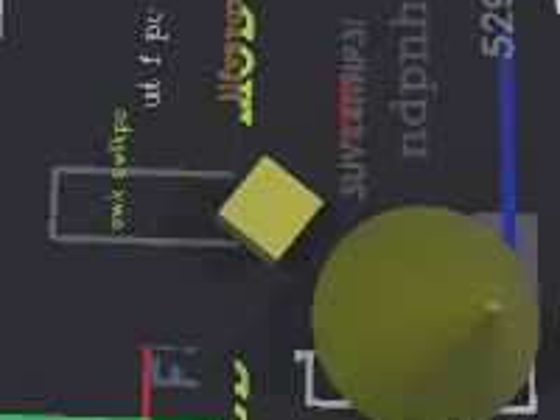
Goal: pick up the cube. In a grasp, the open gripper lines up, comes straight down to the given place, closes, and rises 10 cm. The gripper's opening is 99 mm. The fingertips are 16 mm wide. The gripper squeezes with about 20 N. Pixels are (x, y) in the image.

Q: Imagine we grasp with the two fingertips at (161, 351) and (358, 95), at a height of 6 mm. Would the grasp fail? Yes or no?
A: No
